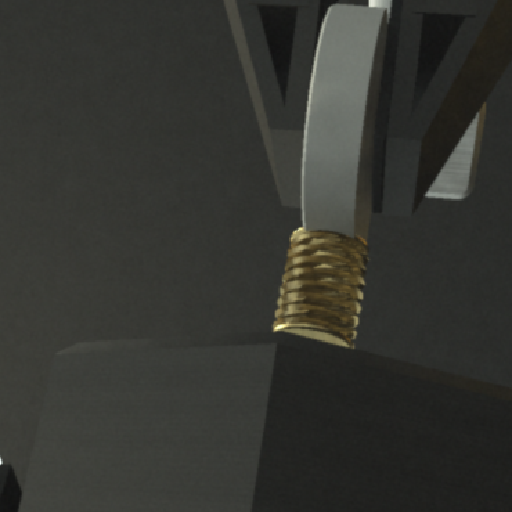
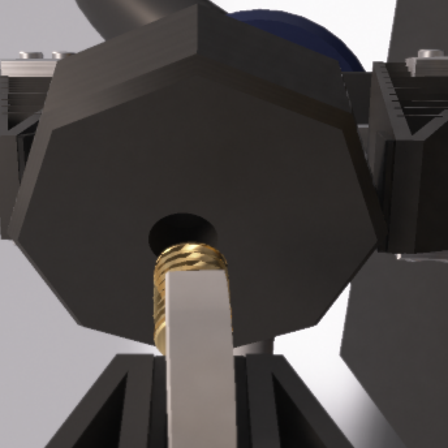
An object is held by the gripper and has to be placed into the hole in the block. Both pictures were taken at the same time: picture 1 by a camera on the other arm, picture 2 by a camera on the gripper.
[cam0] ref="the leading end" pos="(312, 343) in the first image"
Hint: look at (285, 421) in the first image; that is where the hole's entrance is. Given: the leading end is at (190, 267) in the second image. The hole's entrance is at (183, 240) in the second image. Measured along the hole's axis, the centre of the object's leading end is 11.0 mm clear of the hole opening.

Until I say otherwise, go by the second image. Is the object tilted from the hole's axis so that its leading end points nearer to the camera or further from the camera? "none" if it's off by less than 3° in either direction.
none

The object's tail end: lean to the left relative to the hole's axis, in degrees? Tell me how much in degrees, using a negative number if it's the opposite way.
-2.4

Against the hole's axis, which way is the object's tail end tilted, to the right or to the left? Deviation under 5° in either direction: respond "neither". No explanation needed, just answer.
neither

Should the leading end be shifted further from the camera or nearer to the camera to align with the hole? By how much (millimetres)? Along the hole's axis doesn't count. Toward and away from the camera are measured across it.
further, 4.7 mm

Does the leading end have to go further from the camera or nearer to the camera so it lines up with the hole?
further

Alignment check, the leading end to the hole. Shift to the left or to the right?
left

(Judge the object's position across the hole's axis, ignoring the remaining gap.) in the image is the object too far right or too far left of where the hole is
too far right
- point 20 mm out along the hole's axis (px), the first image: (309, 255)
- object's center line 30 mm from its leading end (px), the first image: (352, 123)
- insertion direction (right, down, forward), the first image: [-0.14, 0.95, -0.26]
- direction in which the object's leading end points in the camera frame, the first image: [-0.18, 0.95, -0.25]
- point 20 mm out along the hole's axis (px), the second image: (180, 340)
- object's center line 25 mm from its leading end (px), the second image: (197, 421)
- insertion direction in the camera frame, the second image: [0.01, -0.71, 0.70]
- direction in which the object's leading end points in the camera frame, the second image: [-0.03, -0.72, 0.69]
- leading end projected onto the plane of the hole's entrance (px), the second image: (191, 215)
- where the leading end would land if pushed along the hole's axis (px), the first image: (299, 433)
